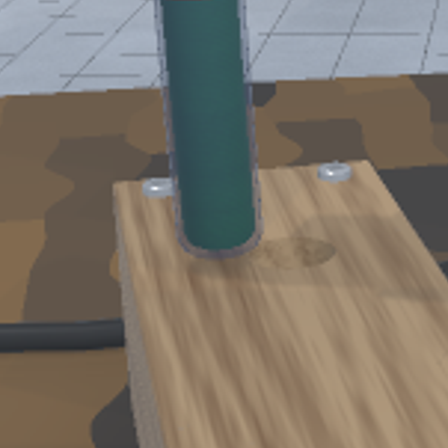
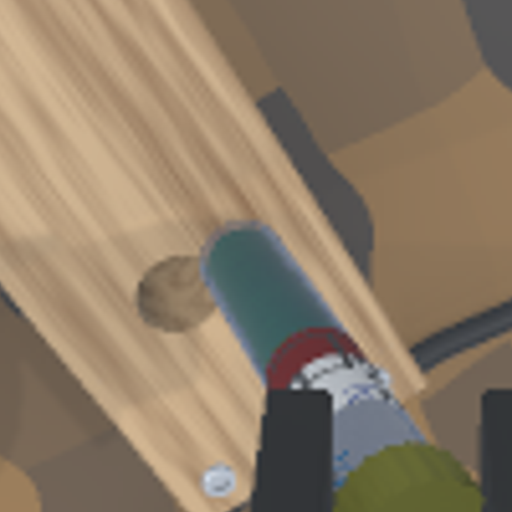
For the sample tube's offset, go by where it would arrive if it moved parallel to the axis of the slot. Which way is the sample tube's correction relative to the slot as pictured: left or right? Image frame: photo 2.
Left

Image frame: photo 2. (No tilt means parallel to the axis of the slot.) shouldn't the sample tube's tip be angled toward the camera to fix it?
yes

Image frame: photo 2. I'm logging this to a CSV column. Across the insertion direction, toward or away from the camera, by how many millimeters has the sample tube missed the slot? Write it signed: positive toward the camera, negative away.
2.5

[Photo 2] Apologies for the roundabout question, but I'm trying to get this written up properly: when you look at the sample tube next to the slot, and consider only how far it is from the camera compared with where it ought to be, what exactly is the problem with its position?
It's too close to the camera

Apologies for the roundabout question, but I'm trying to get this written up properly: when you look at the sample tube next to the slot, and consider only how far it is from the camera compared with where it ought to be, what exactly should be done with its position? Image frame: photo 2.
Move it farther from the camera
